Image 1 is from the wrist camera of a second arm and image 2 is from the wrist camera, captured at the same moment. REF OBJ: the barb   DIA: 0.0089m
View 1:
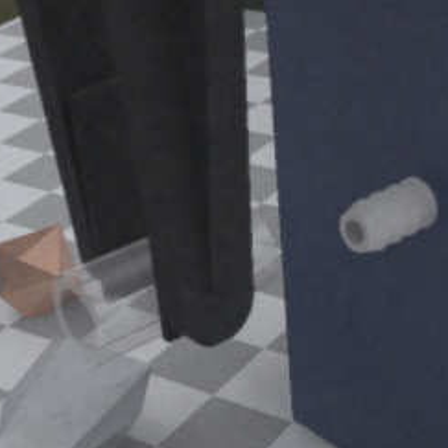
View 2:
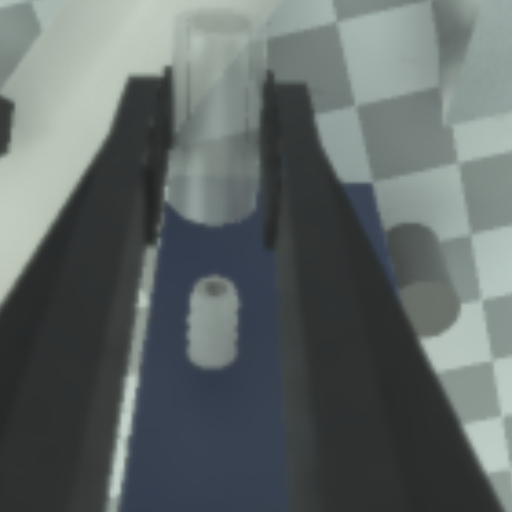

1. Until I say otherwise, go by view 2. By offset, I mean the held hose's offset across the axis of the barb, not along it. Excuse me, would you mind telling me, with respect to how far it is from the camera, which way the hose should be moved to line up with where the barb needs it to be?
Farther from the camera
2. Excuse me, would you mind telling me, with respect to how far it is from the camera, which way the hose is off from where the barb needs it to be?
Too near the camera
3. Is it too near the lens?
Yes
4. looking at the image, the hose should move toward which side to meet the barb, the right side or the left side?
the right side
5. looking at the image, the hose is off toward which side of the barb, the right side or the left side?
the left side
